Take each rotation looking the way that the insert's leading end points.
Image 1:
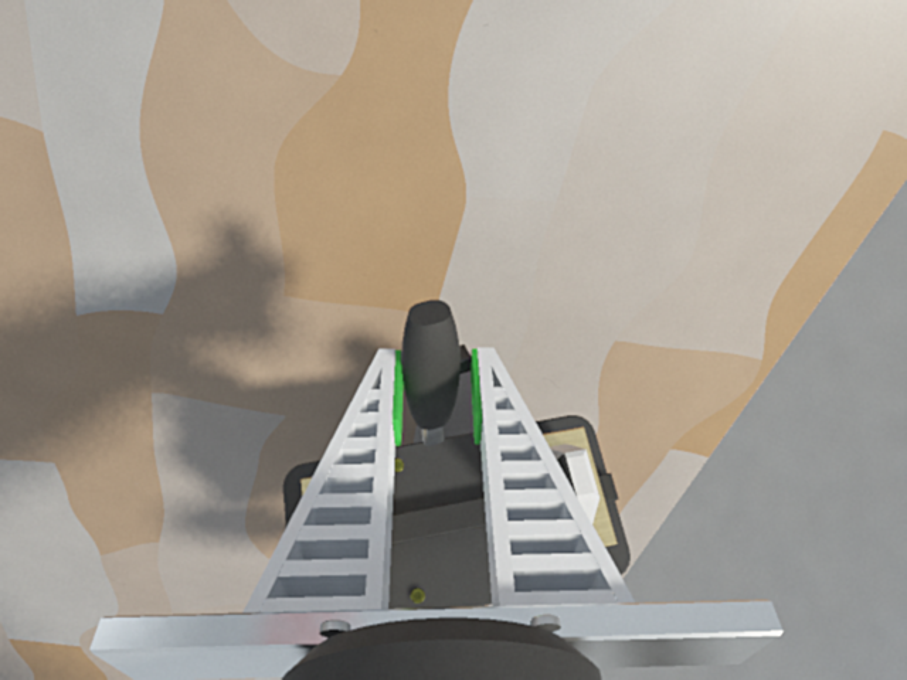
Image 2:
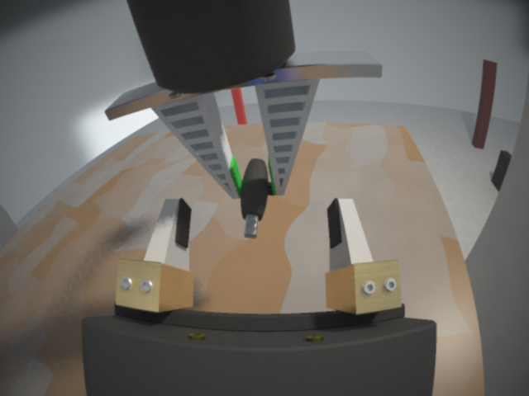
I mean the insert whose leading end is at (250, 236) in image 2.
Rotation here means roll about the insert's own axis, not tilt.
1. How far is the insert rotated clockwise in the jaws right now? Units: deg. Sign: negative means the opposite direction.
-19

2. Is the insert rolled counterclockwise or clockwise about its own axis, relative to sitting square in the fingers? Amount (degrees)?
counterclockwise, 19°
